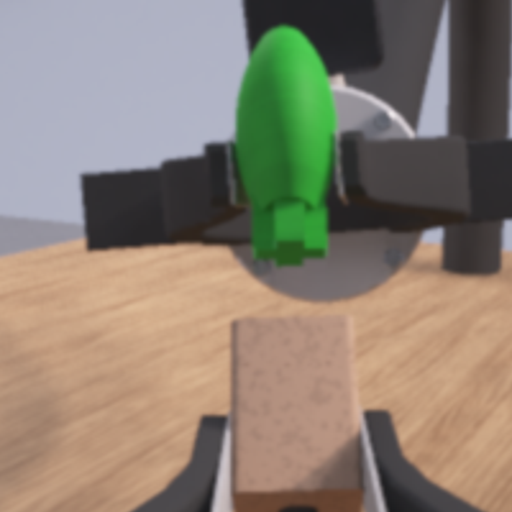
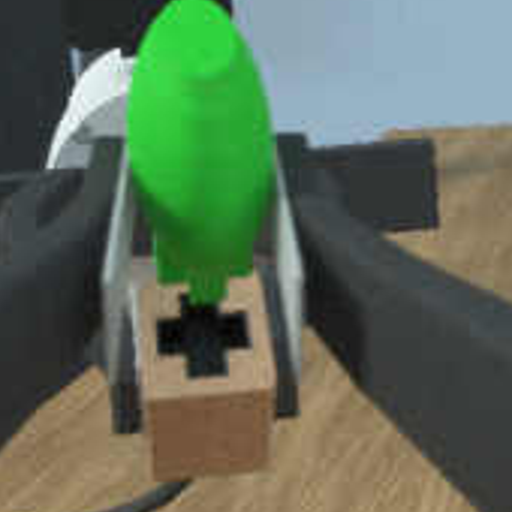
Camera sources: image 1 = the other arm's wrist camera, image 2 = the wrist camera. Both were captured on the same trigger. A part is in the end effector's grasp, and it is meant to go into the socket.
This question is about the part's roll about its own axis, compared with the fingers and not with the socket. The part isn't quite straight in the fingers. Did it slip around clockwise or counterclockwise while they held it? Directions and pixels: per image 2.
It slipped around counterclockwise, 7 degrees.
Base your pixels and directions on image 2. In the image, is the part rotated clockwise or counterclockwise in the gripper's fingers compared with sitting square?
counterclockwise
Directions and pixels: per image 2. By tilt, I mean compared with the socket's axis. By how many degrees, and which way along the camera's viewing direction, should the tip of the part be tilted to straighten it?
11° away from the camera
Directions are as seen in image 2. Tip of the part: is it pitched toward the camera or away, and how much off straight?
Toward, 11°
